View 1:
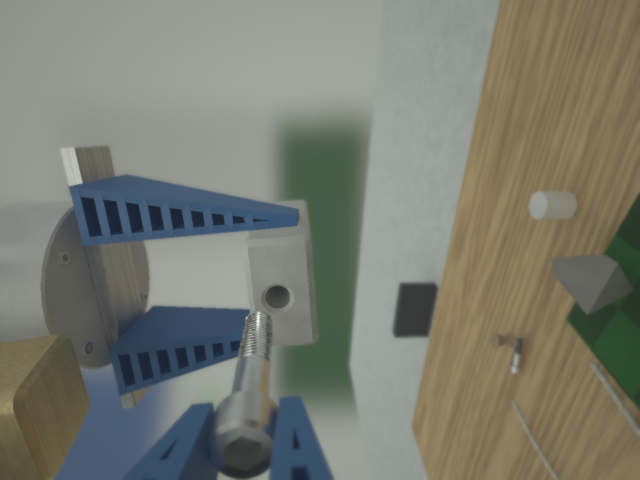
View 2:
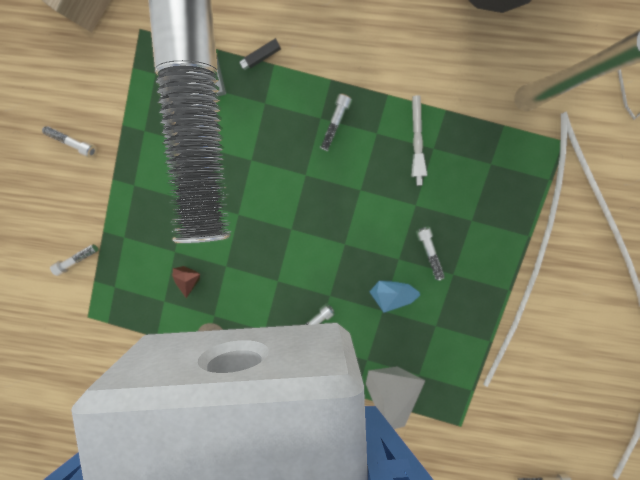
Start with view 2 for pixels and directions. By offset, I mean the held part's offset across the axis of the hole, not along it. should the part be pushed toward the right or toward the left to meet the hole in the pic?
toward the right
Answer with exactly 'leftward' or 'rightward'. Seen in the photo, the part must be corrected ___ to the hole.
rightward
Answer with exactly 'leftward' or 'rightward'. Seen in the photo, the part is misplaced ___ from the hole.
leftward
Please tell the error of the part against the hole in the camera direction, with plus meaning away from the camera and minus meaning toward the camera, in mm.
-4 mm
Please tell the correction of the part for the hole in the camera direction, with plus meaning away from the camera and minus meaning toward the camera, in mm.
+4 mm
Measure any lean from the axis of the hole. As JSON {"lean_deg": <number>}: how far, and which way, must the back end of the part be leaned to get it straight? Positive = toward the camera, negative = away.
{"lean_deg": 2}
